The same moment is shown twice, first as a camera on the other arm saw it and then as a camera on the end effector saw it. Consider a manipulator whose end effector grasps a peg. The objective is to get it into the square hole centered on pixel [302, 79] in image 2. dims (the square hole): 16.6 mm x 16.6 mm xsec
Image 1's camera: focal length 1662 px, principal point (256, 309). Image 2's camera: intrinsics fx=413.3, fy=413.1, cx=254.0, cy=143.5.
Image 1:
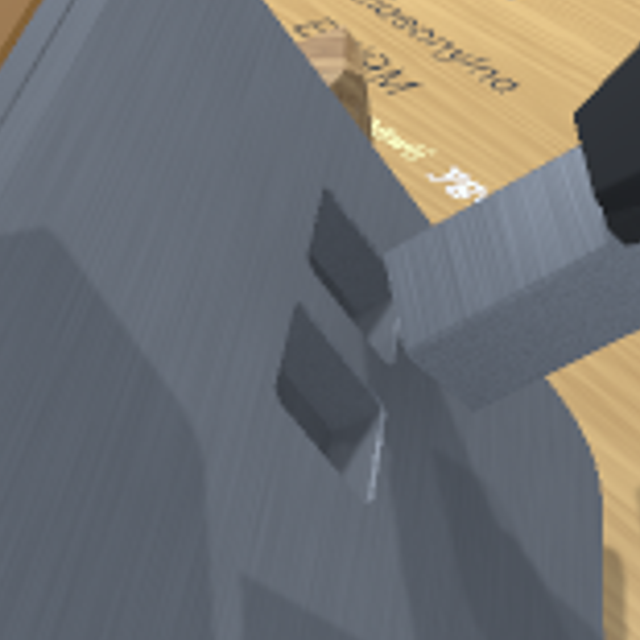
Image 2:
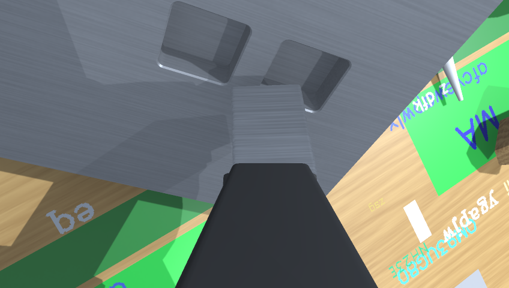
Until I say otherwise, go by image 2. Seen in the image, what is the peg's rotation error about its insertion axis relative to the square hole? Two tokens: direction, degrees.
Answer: anticlockwise 21

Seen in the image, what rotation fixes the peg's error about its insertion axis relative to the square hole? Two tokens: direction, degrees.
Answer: clockwise 21

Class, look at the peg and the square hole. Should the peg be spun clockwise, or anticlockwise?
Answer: clockwise

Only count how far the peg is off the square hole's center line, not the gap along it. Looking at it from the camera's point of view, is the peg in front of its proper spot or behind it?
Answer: behind

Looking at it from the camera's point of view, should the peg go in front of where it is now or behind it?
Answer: front

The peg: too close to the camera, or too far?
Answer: Too far

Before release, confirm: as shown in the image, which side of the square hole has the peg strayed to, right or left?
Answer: Left

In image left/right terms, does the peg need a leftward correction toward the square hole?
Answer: No

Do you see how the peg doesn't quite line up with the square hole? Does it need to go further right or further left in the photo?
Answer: It needs to go further right.

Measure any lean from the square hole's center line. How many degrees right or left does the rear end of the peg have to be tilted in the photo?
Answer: 3° left.

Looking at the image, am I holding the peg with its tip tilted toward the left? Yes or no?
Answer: Yes
